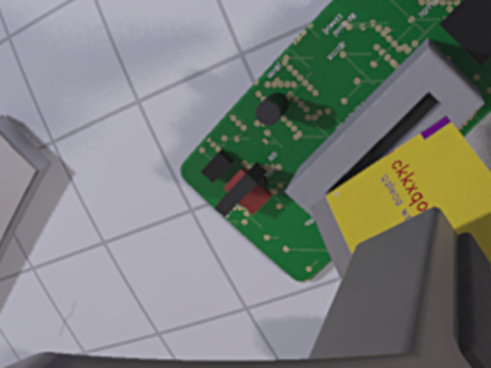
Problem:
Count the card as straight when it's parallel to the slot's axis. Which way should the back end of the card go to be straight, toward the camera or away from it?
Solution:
Toward the camera, by 18°.
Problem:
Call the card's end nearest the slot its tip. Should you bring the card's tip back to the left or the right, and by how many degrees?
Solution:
The right, 28°
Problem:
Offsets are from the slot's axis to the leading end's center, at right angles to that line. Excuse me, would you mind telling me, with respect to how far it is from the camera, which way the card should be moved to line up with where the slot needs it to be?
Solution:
Farther from the camera
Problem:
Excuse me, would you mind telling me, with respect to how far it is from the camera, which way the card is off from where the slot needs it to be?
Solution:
Too near the camera
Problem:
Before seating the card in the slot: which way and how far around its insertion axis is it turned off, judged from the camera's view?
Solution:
clockwise 15°
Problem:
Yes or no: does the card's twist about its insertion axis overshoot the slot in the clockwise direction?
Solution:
Yes
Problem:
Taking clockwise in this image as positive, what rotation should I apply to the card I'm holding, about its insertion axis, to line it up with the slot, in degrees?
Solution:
-15°
